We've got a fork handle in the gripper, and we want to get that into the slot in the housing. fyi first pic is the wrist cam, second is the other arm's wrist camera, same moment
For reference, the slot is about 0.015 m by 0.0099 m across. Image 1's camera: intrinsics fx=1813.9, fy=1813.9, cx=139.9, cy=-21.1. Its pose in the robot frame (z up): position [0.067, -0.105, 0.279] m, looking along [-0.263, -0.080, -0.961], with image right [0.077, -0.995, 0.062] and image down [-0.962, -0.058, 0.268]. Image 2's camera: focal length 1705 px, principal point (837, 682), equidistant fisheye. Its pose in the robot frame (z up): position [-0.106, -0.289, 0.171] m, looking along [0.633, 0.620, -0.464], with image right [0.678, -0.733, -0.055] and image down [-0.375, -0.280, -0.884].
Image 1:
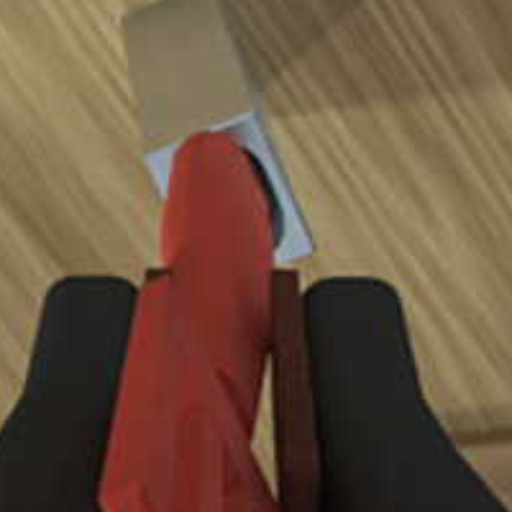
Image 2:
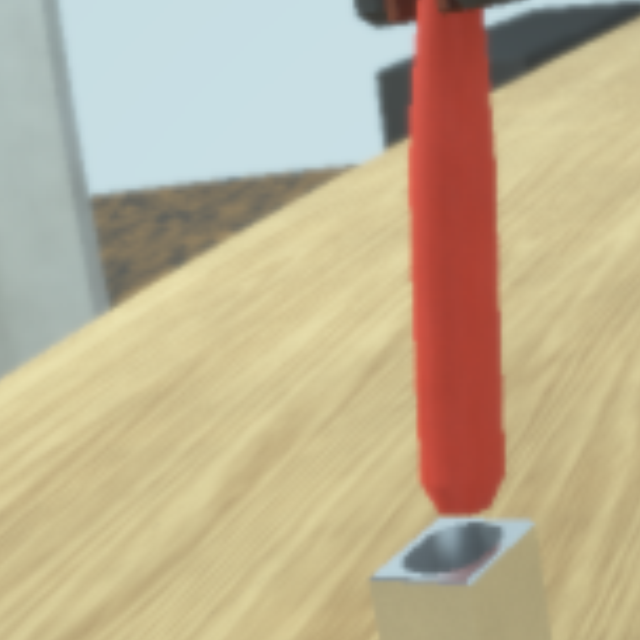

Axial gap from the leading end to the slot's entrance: 2.9 mm
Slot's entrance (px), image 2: (453, 547)
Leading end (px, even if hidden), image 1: (219, 183)

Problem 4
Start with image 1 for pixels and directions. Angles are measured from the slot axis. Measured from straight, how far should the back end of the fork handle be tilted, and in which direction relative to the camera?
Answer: 13.1°, away from the camera

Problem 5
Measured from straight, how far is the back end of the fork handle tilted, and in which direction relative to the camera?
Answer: 13.1°, toward the camera
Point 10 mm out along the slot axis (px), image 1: (242, 243)

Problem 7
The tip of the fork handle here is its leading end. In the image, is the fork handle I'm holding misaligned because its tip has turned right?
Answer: Yes

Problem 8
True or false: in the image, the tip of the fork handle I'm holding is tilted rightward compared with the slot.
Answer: True
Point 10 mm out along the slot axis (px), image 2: (440, 467)
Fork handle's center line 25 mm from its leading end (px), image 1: (219, 230)
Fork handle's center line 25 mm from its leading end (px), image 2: (456, 298)
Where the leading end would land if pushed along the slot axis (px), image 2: (468, 533)
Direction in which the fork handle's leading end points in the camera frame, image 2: [0.01, 0.97, 0.25]
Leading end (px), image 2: (465, 511)
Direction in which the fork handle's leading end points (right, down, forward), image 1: [0.05, -0.06, 1.00]

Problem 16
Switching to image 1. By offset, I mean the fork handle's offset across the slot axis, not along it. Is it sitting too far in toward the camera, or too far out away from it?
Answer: Too far in toward the camera

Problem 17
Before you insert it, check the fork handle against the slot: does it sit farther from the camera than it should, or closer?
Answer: Closer
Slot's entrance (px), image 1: (232, 205)

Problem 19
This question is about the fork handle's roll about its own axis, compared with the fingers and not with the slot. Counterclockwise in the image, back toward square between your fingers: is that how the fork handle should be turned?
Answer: No

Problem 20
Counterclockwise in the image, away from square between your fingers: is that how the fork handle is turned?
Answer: Yes
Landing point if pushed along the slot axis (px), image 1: (217, 173)

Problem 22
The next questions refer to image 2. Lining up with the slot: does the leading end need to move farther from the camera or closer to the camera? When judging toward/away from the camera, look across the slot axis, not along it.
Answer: Closer

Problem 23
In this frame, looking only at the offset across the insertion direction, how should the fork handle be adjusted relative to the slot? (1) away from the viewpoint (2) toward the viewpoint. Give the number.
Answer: 2

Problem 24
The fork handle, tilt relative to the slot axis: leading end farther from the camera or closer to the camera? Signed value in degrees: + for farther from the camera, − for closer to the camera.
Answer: -12.0

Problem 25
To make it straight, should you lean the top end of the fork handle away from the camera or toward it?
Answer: toward
